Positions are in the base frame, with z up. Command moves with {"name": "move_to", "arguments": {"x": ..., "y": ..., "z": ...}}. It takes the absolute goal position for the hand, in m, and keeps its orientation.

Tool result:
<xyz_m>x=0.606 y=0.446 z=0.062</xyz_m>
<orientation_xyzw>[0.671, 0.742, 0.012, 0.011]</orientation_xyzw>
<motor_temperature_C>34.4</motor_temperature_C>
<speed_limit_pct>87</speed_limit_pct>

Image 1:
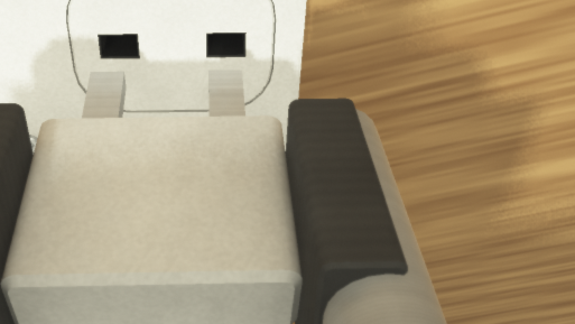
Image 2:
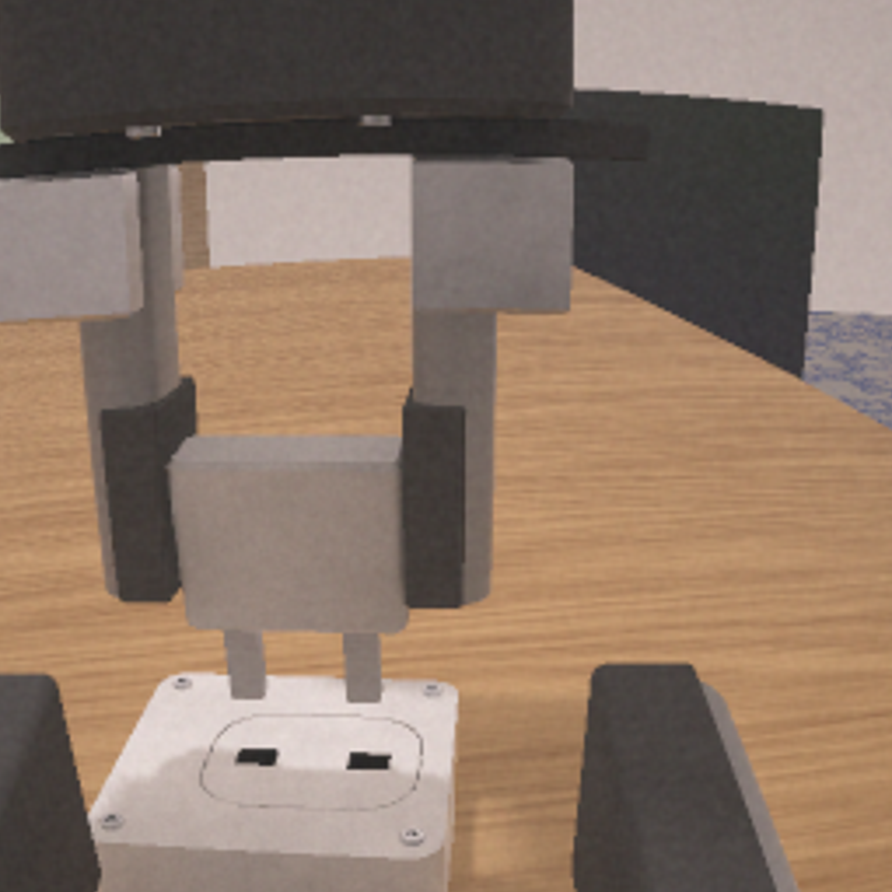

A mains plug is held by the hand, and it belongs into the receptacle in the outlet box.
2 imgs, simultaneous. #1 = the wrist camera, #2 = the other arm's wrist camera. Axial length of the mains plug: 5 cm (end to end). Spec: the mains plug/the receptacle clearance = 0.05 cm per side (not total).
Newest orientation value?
[0.671, 0.742, 0.012, 0.011]

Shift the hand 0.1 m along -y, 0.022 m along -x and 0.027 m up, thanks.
{"name": "move_to", "arguments": {"x": 0.584, "y": 0.346, "z": 0.089}}

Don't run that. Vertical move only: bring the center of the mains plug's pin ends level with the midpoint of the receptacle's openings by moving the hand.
{"name": "move_to", "arguments": {"x": 0.606, "y": 0.446, "z": 0.049}}
